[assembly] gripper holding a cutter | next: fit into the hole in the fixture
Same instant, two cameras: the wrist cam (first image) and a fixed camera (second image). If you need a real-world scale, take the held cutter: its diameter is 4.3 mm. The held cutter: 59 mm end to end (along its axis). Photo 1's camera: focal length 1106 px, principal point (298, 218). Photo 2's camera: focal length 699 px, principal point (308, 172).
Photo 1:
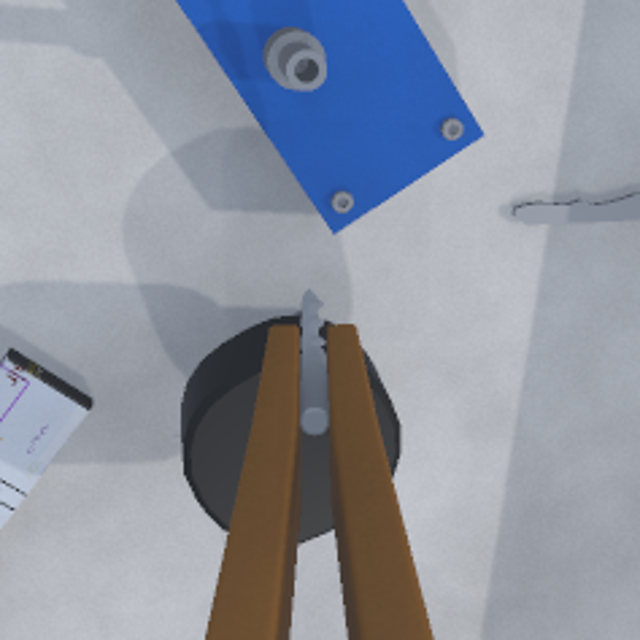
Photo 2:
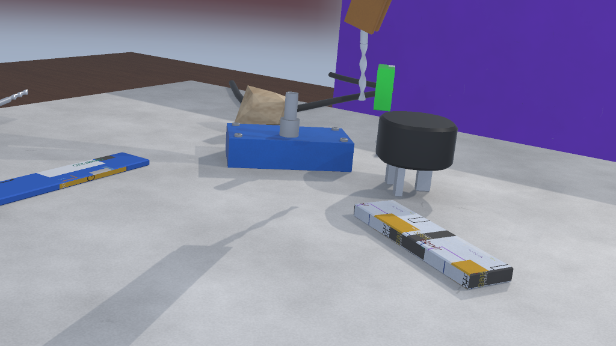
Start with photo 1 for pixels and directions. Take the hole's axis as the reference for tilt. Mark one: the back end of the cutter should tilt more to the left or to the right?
right
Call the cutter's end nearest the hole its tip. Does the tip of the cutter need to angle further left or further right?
Further left
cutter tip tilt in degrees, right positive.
7
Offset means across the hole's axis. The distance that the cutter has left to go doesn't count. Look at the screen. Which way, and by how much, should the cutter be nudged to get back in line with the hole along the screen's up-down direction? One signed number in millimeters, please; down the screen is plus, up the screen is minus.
-44 mm
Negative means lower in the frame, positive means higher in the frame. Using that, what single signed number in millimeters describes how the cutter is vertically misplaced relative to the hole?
-44 mm
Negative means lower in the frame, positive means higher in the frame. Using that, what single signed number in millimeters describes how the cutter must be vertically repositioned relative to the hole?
+44 mm
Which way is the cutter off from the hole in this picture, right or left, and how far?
Right, 1 mm
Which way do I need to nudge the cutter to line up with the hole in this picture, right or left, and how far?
Left, 1 mm
